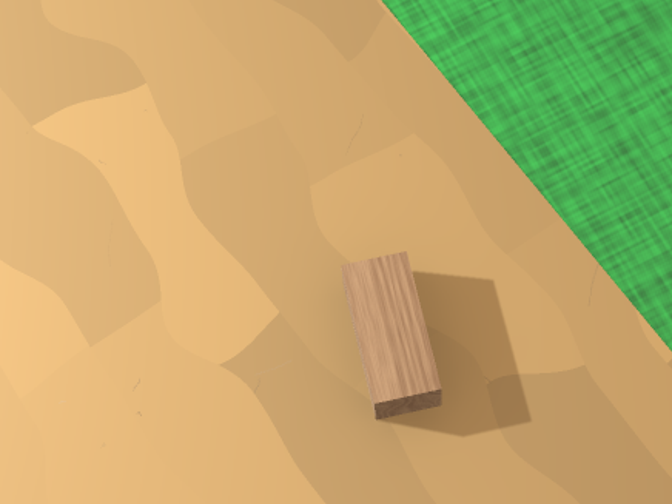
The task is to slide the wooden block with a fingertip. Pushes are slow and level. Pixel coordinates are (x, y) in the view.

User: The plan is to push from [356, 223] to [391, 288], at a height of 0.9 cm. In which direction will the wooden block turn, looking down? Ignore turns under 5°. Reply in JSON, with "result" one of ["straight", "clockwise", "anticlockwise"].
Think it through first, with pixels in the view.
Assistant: In the view, it goes mostly down.
The center of mass is at [391, 335].
The push's line passes right of the center of mass.
Pushing down, right of the center of mass, turns it clockwise.
Answer: {"result": "clockwise"}
